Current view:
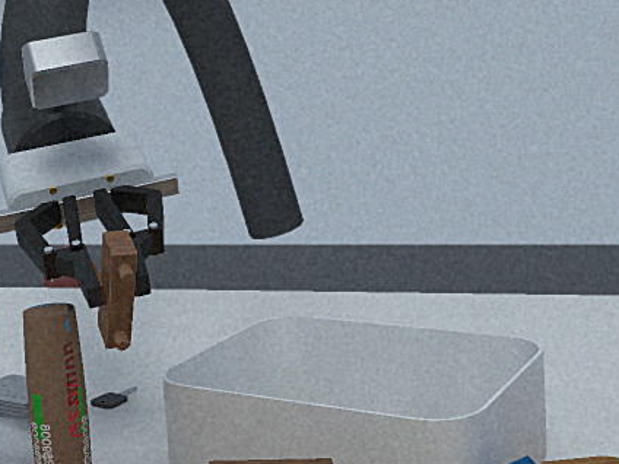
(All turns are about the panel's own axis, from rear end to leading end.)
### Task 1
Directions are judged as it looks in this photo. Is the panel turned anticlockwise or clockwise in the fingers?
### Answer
Clockwise
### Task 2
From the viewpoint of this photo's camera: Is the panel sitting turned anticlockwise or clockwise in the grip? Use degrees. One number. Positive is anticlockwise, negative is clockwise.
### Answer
-10
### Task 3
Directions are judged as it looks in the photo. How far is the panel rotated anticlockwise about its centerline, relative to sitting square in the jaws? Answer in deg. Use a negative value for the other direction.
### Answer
-10
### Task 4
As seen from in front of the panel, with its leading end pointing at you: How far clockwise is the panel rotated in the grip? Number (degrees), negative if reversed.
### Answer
10
